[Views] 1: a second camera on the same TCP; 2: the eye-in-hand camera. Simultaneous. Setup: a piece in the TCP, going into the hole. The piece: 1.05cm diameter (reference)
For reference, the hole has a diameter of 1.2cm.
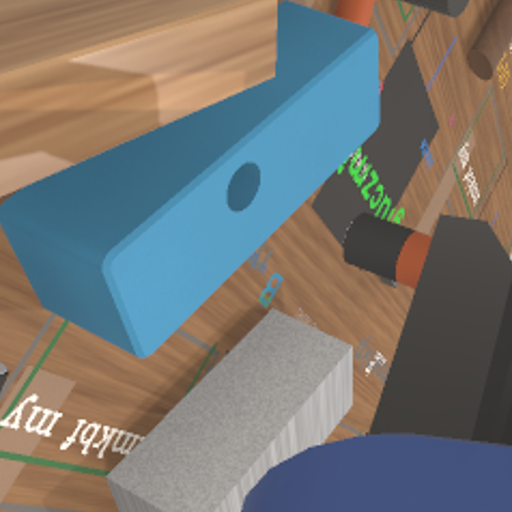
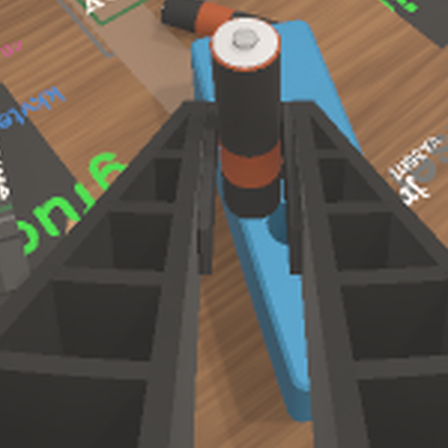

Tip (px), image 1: (355, 237)
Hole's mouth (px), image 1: (244, 187)
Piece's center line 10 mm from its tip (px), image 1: (401, 254)
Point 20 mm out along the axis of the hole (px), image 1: (317, 218)
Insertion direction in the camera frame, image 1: [-0.88, -0.37, 0.29]
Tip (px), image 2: (252, 196)
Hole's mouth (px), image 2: (293, 223)
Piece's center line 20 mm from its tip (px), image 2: (249, 135)
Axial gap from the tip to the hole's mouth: 37.3 mm
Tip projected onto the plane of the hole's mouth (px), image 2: (253, 277)
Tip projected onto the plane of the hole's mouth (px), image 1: (202, 172)
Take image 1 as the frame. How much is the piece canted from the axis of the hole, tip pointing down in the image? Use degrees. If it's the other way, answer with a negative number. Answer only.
+2.4
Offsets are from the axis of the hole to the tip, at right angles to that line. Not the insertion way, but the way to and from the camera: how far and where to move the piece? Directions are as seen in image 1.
16.3 mm farther from the camera
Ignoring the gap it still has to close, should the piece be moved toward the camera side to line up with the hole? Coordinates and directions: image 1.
No
